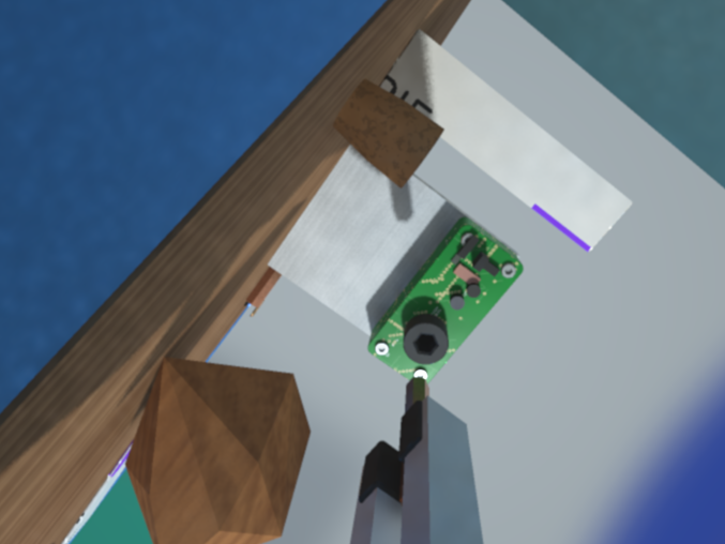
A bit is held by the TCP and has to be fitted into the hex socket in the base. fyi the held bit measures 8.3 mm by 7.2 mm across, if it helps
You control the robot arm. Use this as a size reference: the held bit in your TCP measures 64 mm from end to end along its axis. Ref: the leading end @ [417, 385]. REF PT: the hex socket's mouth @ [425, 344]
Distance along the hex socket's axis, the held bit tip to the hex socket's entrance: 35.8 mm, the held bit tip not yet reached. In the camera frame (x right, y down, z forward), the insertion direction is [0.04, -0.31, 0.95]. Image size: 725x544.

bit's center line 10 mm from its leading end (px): [417, 399]
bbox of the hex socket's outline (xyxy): [415, 334, 436, 353]
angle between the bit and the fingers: 0°
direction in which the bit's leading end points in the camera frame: [0.04, -0.31, 0.95]
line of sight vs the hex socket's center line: 23°
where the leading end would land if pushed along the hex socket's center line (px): [418, 345]
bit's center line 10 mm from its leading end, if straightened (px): [417, 399]
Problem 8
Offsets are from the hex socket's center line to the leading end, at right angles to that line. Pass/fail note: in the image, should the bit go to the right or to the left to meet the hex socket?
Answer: To the right
